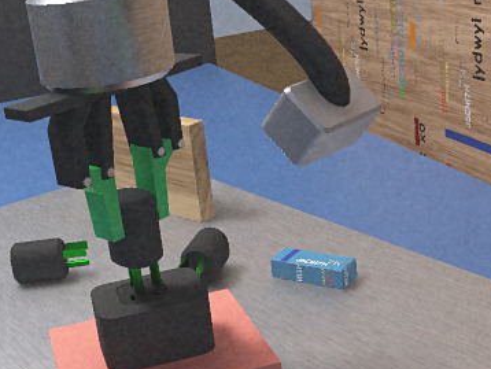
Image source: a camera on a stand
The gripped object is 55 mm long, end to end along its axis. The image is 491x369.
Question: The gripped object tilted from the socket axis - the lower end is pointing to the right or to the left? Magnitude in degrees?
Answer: 0.0°

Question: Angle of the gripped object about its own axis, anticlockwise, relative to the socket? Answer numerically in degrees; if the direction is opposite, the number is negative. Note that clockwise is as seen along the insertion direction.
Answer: 31.6

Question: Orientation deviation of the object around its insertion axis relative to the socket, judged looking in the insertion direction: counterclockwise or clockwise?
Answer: counterclockwise
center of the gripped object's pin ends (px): (142, 288)
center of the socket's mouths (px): (142, 291)
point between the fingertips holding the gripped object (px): (133, 225)
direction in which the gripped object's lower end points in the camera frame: [0.13, 0.93, 0.34]
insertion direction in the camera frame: [0.13, 0.93, 0.34]
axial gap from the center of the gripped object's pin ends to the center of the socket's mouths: 0.0022 m
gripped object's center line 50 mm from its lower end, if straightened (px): (128, 202)
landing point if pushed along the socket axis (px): (142, 291)
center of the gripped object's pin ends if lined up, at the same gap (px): (141, 287)
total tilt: 0.0°
